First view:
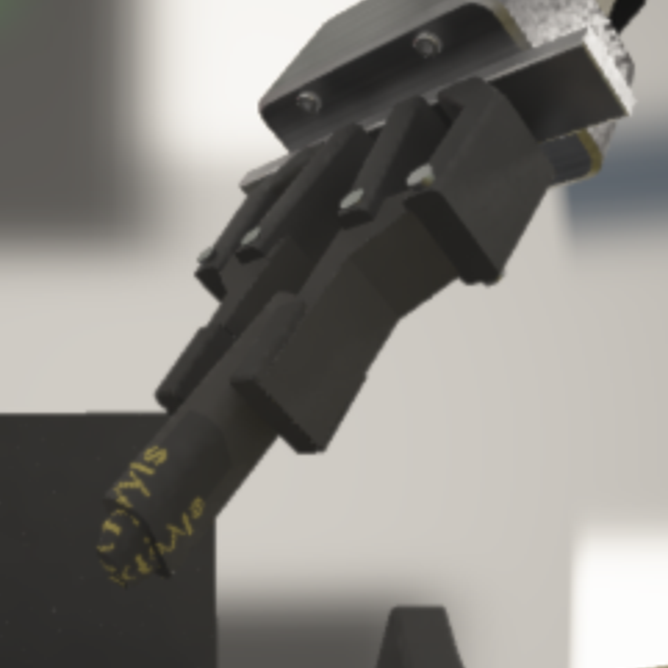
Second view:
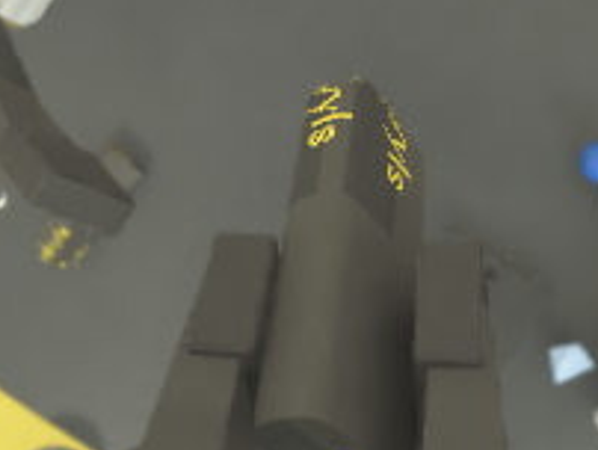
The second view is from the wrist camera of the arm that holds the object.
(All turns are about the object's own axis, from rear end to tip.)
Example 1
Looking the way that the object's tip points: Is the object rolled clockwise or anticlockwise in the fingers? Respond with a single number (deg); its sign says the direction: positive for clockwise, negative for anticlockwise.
-31.7
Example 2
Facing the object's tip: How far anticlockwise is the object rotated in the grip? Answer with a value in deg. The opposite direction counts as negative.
-31.7
